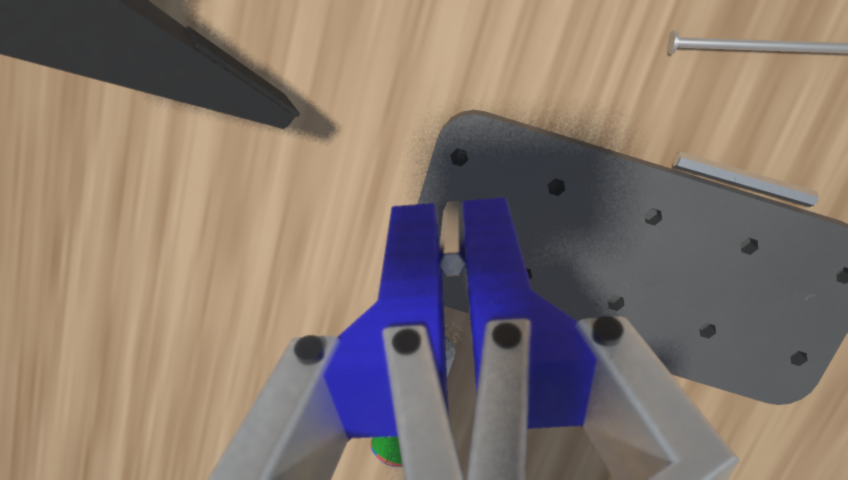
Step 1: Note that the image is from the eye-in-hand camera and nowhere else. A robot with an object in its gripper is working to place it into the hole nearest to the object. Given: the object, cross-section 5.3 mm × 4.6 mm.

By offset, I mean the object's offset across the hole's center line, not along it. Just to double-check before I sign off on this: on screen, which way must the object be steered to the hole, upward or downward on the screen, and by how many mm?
Upward, 6 mm
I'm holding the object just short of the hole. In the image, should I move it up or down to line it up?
up
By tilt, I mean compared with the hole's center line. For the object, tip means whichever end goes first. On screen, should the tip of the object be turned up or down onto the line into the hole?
up
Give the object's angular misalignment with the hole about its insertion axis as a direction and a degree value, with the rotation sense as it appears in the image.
anticlockwise 21.2 deg
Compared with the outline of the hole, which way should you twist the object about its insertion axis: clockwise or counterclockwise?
Twist it clockwise.
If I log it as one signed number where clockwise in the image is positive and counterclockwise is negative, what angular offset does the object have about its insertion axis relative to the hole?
-21.2°
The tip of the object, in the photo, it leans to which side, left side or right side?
left
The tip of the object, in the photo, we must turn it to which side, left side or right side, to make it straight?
right
